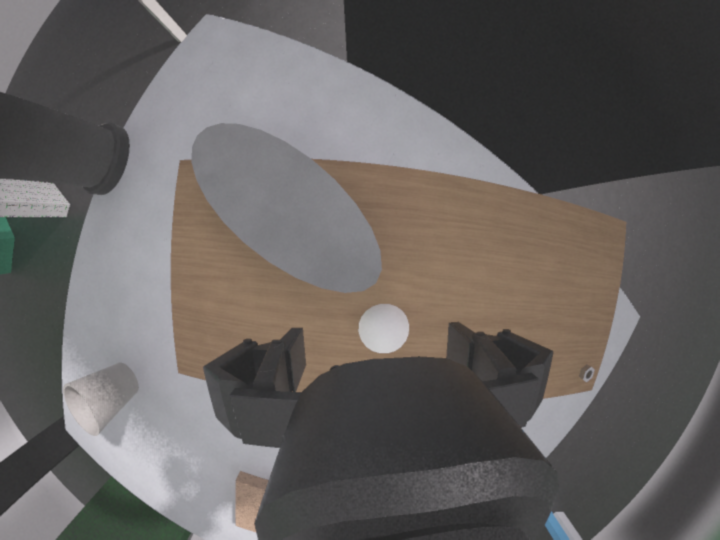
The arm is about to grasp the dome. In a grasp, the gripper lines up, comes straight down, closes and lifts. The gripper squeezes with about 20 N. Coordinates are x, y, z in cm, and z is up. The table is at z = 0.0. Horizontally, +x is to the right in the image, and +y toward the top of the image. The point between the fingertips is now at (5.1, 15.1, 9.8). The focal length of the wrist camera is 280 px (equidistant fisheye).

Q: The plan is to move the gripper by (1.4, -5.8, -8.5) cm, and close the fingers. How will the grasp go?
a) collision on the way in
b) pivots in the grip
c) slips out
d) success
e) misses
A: e

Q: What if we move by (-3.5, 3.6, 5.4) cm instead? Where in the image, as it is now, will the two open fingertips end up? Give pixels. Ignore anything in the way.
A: (191, 306) and (407, 305)

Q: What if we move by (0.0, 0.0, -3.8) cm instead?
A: (314, 326) and (431, 322)
